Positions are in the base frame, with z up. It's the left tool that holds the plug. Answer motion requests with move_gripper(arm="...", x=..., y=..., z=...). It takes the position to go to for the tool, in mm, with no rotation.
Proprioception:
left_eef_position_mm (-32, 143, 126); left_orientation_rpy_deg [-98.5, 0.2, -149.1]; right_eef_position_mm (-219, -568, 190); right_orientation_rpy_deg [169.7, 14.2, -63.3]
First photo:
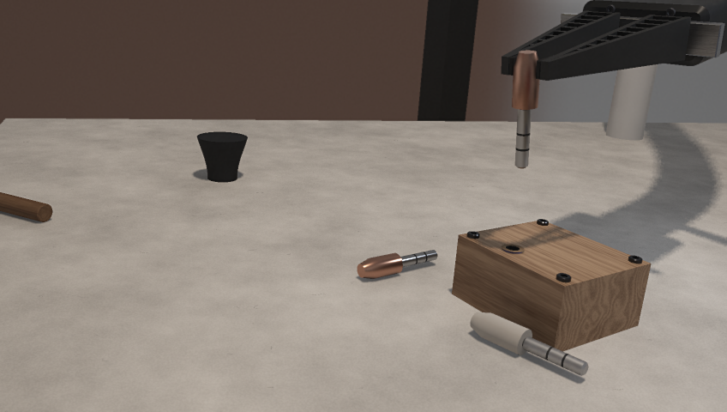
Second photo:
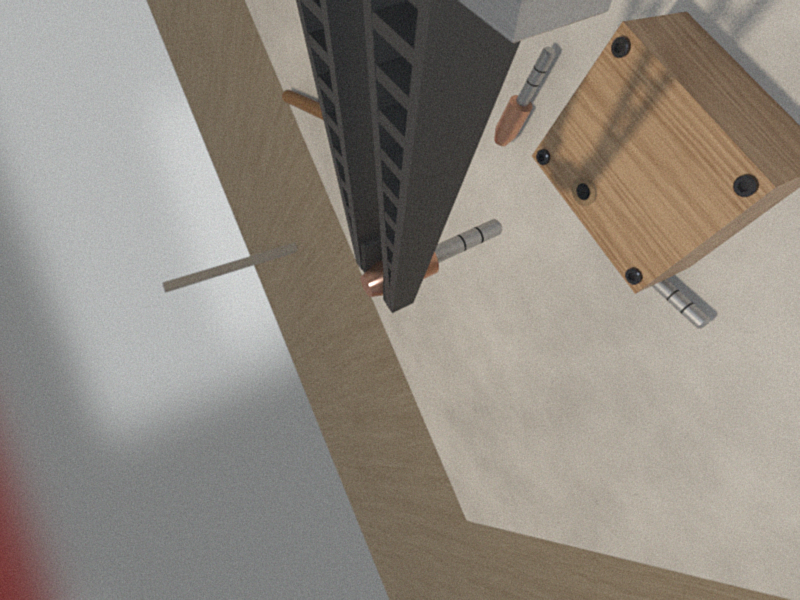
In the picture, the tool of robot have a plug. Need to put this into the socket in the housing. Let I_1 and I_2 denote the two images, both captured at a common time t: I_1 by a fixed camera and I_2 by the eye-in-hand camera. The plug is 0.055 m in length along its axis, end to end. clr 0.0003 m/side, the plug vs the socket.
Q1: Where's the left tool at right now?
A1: (-32, 143, 126)
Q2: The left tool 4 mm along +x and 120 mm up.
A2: move_gripper(arm="left", x=-28, y=143, z=246)
